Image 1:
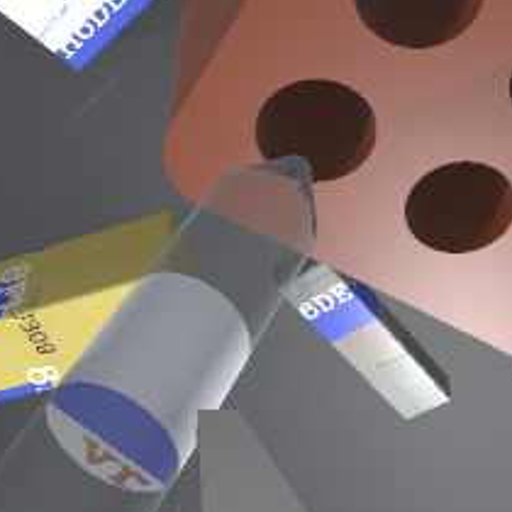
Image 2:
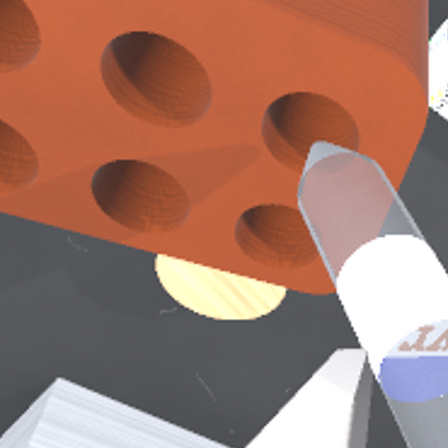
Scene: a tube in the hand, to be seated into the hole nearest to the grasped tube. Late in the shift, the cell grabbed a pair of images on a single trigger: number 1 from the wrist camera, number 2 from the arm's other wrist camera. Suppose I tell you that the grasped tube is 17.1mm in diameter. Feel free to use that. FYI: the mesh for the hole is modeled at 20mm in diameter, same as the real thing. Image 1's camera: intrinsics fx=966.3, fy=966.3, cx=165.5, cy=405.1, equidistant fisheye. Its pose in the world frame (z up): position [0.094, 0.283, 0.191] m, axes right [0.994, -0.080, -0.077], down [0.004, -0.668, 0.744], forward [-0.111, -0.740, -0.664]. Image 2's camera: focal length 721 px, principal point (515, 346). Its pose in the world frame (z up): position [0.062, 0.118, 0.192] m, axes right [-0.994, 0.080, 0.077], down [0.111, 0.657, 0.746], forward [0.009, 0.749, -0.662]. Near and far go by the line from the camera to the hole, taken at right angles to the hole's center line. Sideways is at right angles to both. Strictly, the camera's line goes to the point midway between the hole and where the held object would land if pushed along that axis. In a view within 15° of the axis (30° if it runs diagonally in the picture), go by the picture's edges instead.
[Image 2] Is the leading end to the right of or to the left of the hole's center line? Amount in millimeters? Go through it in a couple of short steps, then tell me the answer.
Leading end at (320, 150), hole at (311, 136)
Gap along the axis ≈ 8.1 mm
Pushed straight in, it lands at (324, 128)
Its miss has a component of 11.9 px to the right
Scale that way ≈ 5.05 px/mm
Offset = 11.9 / 5.05 = 2.4 mm
=> right, 2.4 mm
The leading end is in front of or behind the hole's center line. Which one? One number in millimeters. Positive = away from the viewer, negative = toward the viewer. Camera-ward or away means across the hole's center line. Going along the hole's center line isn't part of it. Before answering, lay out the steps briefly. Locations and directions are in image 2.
Image 2: leading end at (320, 150), hole at (311, 136)
Image 1: leading end at (297, 166), hole at (316, 132)
Let g be the gap along the axis, d the offset away from image 2's camera, and s the offset to the right in image 2
s ≈ 2.4 mm
In image 2 it looks 2.3 mm out along the axis: 0.55 g + 0.83 d - 0.01 s = 2.3
In image 1 it looks 5.2 mm out along the axis: 0.53 g - 0.73 d - 0.42 s = 5.2
Solving: g = 8.1 mm, d = -2.6 mm
=> -2.6
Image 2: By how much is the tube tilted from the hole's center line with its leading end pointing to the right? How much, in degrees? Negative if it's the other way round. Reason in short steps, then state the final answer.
Leading end at (320, 150)
50 mm back along its center line: (407, 312)
If it were straight, that would be at (287, 333)
The difference has a component of 112.1 px to the right
At about 6.52 px/mm, that's 112.1 / 6.52 = 17.2 mm
Its rear end leans asin(17.2 / 50) = 20° that way, so its leading end points to the left
=> -20
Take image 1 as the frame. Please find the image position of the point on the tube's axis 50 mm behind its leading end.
(155, 373)
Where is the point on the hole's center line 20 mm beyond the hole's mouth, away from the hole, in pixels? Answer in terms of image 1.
(322, 204)
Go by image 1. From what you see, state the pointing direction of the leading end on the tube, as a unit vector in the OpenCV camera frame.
[0.44, -0.67, 0.60]
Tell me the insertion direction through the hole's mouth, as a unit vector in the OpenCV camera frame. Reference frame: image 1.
[0.08, -0.74, 0.66]
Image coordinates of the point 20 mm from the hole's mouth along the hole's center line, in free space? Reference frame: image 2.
(299, 193)
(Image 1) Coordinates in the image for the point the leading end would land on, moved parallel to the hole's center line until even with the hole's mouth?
(296, 139)
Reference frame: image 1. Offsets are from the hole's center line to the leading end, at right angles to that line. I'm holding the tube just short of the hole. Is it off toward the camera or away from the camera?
It's off away from the camera.
